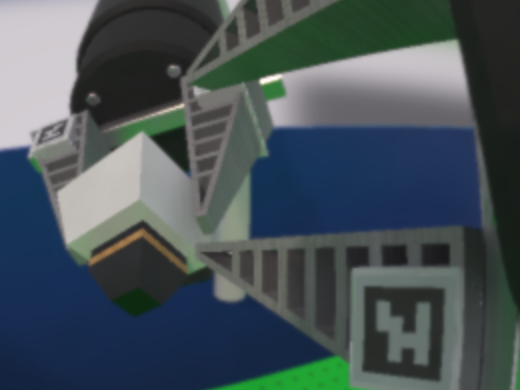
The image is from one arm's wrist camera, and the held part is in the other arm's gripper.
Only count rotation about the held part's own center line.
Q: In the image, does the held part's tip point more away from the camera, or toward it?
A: toward
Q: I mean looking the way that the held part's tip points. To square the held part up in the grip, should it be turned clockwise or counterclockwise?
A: counterclockwise
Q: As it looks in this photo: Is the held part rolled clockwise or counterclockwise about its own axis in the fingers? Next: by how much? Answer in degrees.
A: 18 degrees counterclockwise
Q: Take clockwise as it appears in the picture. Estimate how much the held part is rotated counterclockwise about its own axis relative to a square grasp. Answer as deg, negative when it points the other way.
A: 18
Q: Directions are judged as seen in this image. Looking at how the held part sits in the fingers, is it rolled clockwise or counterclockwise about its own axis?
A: counterclockwise
